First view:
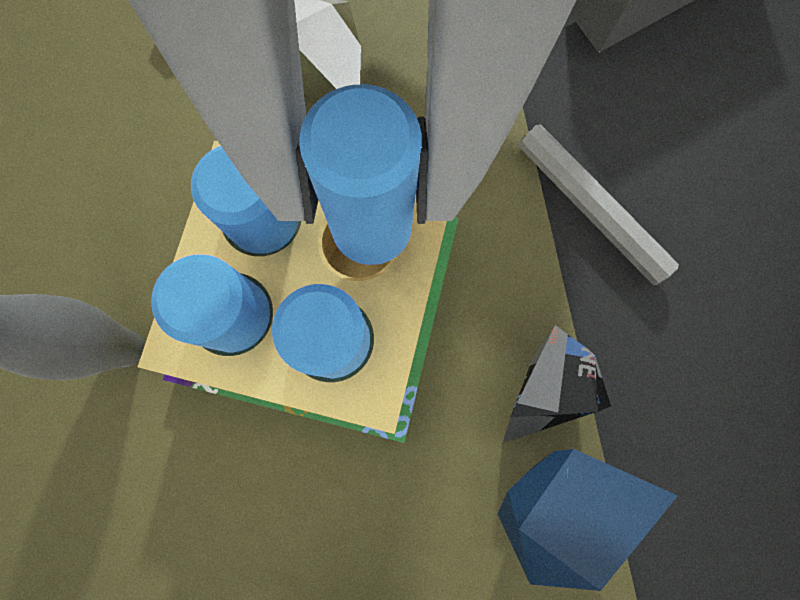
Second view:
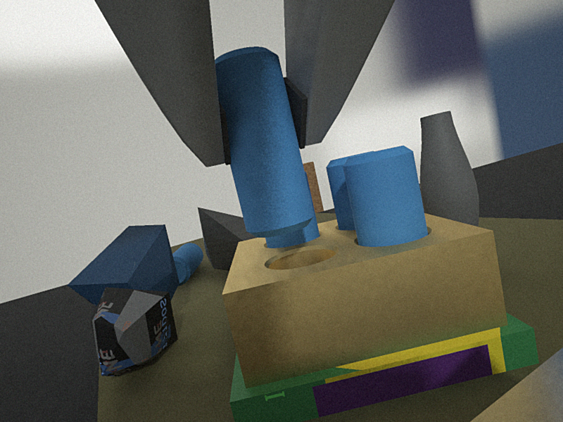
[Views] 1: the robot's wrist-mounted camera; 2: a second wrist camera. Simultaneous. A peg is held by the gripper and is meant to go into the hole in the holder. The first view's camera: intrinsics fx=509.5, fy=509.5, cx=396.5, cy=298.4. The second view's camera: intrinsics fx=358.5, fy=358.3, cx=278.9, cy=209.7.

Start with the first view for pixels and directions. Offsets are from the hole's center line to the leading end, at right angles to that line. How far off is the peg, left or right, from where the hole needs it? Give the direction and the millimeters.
3.8 mm right
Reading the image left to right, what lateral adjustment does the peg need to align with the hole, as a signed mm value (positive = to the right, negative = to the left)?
-3.8 mm
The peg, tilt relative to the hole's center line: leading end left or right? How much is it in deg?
0.5 deg left
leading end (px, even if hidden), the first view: (371,228)
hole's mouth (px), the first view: (358,240)
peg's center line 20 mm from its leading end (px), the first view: (367,196)
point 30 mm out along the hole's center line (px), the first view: (346,195)
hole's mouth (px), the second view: (301,256)
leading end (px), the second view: (281,229)
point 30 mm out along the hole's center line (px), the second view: (277,147)
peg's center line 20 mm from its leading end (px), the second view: (264,155)
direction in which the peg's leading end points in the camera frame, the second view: [0.23, 0.97, 0.12]
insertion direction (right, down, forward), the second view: [0.22, 0.97, 0.12]
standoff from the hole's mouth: 8.6 mm
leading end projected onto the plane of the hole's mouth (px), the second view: (288,260)
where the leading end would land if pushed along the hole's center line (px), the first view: (373,239)
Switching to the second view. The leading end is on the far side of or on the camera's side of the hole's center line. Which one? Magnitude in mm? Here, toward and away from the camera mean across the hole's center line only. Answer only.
1.4 mm to the camera's side
